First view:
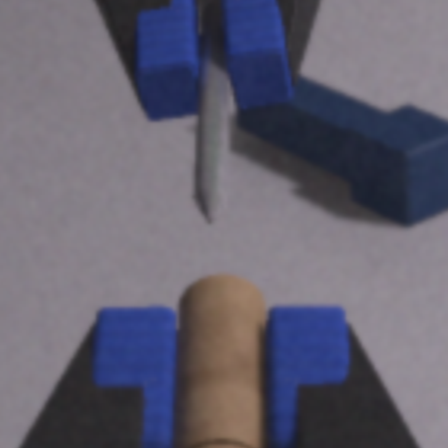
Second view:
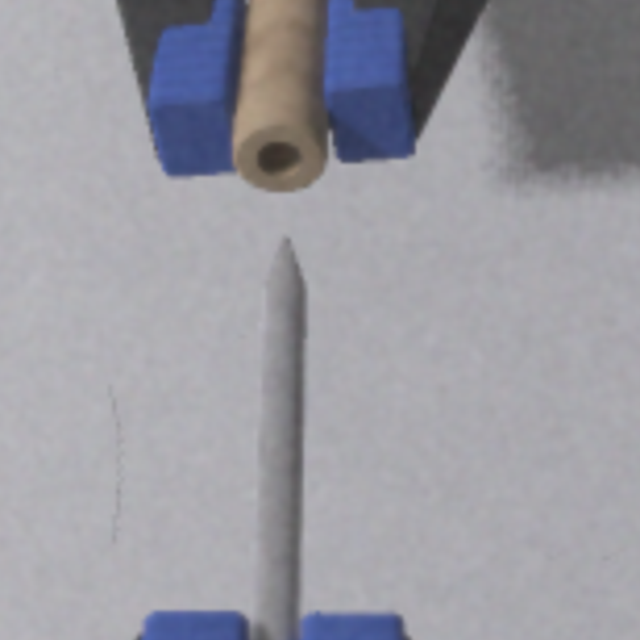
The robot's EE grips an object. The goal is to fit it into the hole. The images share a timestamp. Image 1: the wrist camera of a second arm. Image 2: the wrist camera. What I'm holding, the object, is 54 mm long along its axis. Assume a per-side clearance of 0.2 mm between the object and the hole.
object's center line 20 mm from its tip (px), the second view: (279, 469)
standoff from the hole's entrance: 10.4 mm
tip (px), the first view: (209, 221)
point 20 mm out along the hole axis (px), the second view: (264, 339)

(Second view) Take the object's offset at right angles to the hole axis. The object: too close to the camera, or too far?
Too close

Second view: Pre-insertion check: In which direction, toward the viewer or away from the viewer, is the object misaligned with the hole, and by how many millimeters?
Toward the viewer, 1.2 mm
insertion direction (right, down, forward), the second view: [-0.02, -0.62, 0.79]
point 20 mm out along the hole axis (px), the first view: (223, 167)

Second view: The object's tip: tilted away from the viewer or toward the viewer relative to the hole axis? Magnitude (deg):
9.9° toward

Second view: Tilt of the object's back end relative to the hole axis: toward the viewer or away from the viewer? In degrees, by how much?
9.9° away
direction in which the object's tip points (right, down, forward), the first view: [0.09, 0.34, -0.94]
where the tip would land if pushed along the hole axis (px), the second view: (292, 148)
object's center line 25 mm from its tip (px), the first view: (212, 109)
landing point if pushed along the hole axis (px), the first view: (207, 296)
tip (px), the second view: (286, 237)
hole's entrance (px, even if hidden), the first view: (221, 305)
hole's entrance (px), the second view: (279, 159)

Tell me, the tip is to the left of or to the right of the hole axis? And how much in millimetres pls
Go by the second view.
1.0 mm right

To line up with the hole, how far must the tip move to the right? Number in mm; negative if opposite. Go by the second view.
-1.0

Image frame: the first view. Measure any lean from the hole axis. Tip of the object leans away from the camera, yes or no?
No

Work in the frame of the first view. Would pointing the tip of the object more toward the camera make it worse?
Yes
